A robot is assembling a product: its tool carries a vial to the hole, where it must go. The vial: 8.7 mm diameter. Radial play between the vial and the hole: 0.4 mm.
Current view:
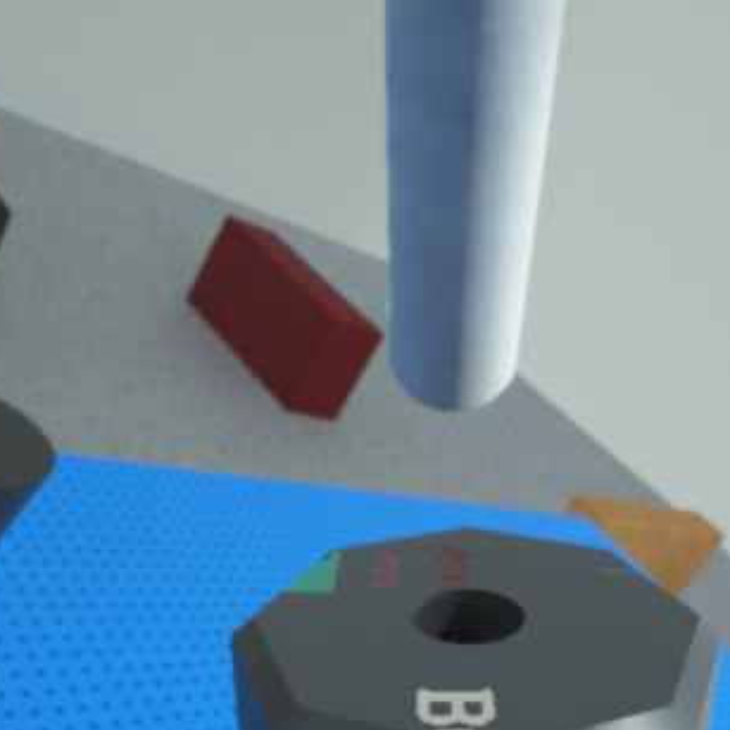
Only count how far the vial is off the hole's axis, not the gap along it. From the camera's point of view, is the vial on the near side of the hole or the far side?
The near side.
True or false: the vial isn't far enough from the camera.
True
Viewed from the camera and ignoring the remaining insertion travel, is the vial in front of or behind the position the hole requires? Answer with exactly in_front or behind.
in_front
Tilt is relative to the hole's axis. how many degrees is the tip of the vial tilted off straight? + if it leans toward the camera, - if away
-32.6°
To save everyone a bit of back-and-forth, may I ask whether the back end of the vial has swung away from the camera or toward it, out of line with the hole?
Toward
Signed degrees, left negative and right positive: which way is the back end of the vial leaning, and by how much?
+2.3°
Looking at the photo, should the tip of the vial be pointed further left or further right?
It should be pointed further right.
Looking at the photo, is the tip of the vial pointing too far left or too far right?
It's pointing too far left.
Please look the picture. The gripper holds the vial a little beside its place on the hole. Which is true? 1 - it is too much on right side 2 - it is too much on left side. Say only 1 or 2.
2
